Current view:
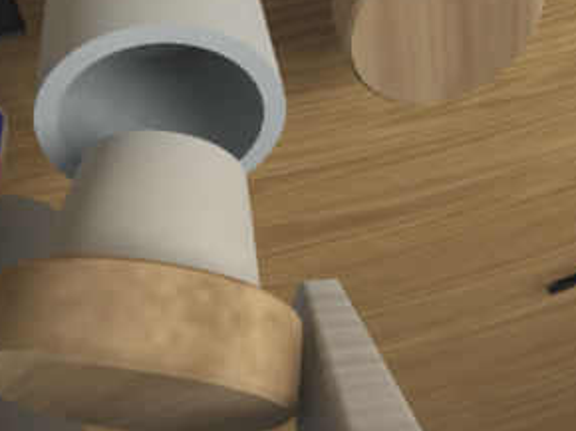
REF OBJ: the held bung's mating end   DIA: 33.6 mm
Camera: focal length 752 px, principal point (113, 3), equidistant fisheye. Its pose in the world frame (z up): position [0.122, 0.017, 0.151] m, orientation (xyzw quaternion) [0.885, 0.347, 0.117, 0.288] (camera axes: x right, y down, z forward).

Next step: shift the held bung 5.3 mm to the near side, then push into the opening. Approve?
No. Tilt the held bung's tail end 10° right and 11° to the near side, pivoting on its leading end. Then make that move, and push it straight in.
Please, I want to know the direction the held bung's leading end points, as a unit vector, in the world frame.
[-0.02, 0.26, -0.97]
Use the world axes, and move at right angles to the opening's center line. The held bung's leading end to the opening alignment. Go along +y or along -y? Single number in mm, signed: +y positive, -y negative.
3.6
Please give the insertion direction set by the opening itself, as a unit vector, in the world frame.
[0.00, 0.00, -1.00]
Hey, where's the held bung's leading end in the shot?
(163, 175)
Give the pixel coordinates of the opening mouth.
(160, 123)
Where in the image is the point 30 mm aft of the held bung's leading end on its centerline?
(137, 350)
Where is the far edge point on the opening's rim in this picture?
(165, 189)
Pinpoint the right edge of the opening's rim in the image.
(264, 114)
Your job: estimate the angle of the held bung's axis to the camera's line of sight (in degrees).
61°
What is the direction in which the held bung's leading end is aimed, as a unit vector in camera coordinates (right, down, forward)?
[0.15, -0.74, 0.66]
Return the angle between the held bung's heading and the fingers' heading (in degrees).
16°
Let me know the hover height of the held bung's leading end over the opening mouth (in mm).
6.7 mm
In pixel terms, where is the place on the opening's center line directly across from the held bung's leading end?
(162, 153)
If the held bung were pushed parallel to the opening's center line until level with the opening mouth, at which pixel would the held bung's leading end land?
(161, 145)
